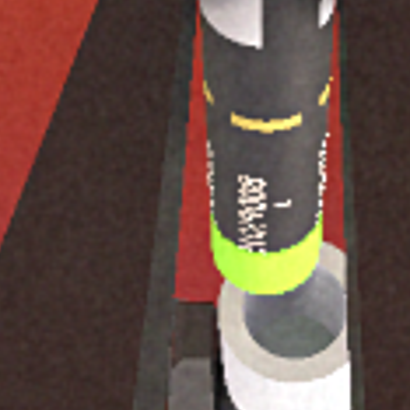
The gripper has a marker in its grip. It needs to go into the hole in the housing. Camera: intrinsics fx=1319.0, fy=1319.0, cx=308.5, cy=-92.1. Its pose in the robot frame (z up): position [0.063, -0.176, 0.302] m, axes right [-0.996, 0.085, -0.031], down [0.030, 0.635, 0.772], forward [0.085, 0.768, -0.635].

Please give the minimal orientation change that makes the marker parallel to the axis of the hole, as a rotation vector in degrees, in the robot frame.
[-4, 0, 1]
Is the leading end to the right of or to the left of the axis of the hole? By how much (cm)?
left, 0.42 cm
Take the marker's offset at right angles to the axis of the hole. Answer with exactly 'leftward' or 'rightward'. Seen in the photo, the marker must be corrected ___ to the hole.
rightward
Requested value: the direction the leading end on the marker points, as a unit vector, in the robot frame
[0.11, 0.99, 0.07]
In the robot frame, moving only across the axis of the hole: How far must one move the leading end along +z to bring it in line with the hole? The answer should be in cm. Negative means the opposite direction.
0.22
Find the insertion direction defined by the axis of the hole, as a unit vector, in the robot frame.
[0.10, 1.00, 0.00]
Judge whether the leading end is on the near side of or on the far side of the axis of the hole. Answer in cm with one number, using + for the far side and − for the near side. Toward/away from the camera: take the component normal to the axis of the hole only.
0.24
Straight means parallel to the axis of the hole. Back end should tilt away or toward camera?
toward
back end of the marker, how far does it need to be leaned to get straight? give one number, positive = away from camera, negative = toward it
-4°
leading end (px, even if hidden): (266, 248)
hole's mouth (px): (295, 307)
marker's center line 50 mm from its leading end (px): (267, 37)
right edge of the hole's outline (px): (347, 306)
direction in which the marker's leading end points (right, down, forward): [-0.03, 0.69, 0.73]
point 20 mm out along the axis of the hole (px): (295, 250)
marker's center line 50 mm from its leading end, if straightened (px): (260, 60)
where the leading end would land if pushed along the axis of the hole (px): (267, 292)
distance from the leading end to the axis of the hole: 0.49 cm
